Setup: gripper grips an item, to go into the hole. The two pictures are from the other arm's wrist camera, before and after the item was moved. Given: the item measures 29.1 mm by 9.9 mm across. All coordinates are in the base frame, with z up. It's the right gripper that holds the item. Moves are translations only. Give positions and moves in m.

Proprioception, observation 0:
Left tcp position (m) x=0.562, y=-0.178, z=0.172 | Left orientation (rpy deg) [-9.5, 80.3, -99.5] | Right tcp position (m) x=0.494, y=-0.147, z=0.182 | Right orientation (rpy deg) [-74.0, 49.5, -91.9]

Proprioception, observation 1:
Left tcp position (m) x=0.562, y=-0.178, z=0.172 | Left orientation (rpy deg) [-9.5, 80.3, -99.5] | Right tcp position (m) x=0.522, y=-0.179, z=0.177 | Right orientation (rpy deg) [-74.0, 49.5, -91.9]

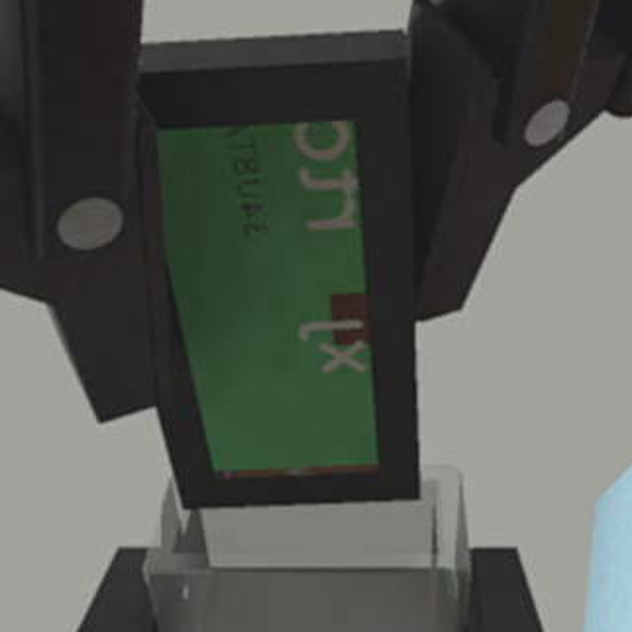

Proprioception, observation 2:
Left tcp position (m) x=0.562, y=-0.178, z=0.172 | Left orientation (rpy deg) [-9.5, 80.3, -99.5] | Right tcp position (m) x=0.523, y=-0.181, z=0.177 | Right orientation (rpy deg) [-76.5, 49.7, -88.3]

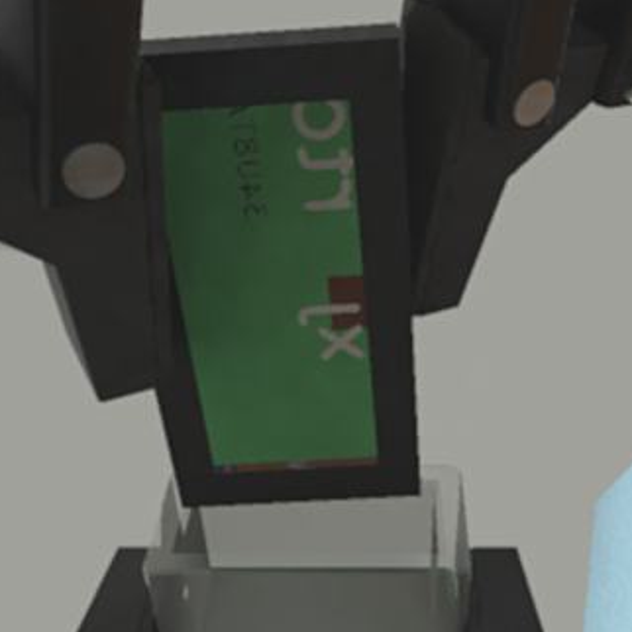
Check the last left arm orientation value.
[-9.5, 80.3, -99.5]
